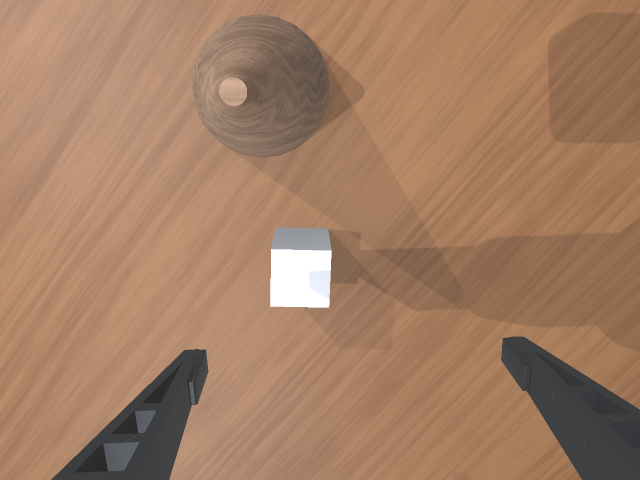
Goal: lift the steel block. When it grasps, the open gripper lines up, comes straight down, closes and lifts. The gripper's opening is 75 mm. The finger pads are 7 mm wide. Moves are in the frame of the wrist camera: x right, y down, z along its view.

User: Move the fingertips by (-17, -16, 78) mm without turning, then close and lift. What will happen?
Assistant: It's held firmly, and lifts cleanly.

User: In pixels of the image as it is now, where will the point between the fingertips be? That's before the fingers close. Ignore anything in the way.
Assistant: (300, 273)
